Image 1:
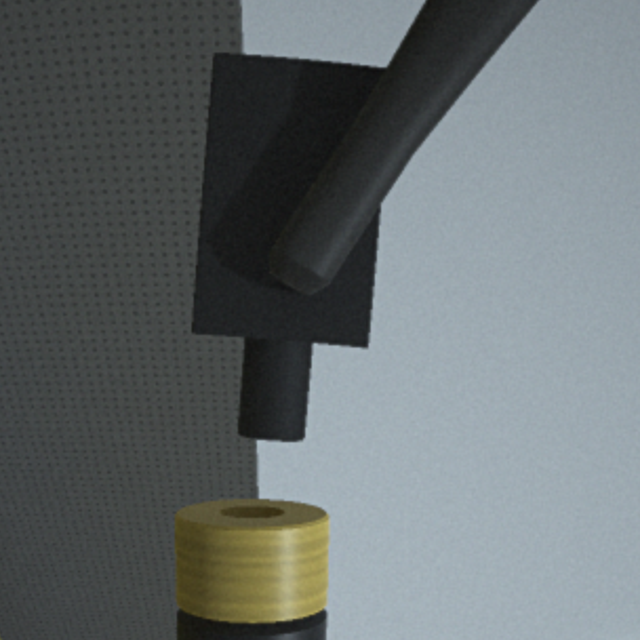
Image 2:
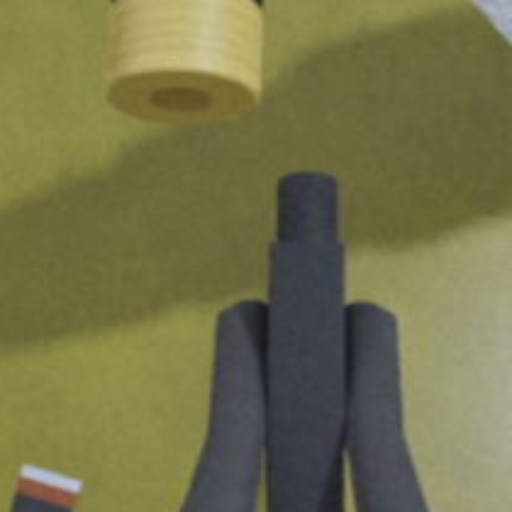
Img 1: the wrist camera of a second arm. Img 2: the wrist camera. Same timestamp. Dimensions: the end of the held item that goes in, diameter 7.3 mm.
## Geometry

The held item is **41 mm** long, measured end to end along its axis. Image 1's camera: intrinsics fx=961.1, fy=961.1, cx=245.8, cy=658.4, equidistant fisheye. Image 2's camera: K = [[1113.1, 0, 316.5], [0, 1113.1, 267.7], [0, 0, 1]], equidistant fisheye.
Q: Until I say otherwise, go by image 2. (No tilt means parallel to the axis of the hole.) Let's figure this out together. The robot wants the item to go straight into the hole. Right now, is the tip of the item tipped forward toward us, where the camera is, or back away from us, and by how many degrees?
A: Back away from us, 4 degrees.

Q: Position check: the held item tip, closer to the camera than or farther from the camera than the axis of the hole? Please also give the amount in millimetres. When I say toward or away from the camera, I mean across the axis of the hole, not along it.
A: Closer, 2.8 mm

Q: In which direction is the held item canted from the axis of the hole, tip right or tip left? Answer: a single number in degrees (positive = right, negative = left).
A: 0

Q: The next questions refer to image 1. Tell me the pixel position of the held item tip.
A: (270, 437)

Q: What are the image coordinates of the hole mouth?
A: (252, 511)

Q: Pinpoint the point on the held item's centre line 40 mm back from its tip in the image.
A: (300, 74)

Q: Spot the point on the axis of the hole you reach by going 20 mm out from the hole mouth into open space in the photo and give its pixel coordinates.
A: (252, 353)

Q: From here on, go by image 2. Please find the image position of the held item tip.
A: (307, 182)

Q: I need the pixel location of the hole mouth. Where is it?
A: (181, 99)

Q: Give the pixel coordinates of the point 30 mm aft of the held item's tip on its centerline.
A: (305, 431)

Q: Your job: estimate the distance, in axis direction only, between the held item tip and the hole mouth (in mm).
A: 11.3 mm

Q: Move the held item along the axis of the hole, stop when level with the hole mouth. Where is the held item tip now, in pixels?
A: (308, 95)

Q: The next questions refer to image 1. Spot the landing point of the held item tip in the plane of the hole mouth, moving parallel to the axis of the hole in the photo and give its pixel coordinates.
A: (270, 538)

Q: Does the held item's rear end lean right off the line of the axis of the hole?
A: Yes

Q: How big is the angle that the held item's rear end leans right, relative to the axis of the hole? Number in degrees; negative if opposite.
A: 4
